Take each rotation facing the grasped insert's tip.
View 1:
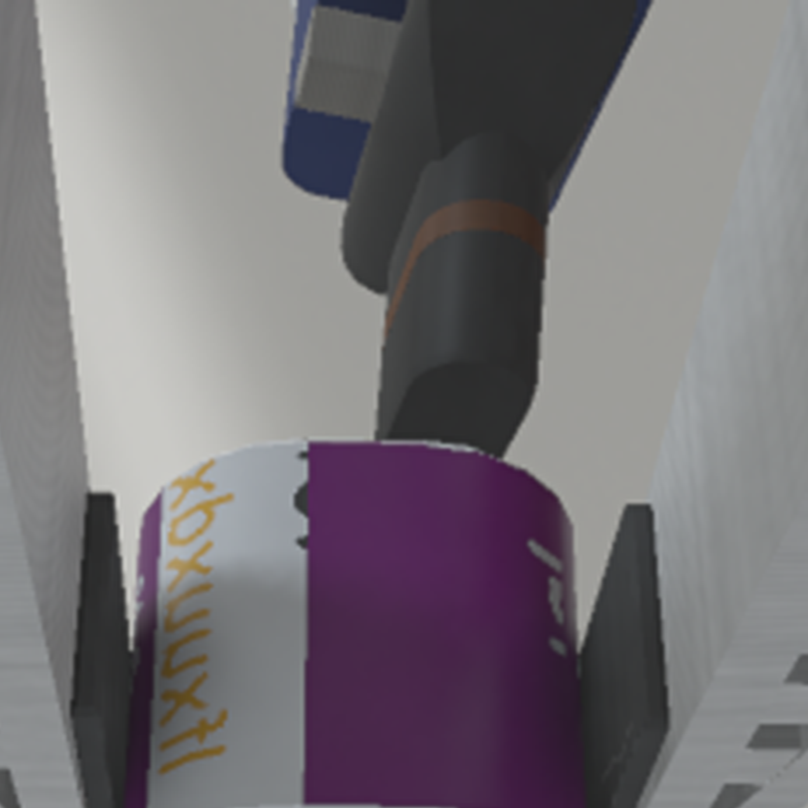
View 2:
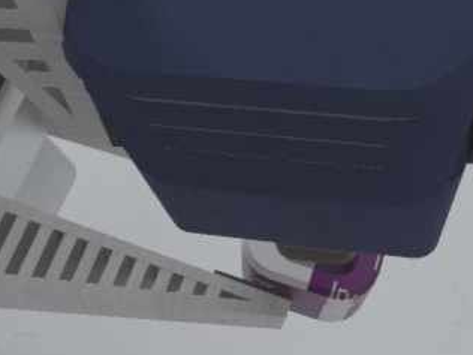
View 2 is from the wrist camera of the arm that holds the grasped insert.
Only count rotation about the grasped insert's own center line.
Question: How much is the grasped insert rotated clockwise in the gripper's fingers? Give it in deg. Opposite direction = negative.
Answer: -6
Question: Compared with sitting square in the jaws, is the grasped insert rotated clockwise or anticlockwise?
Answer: Anticlockwise
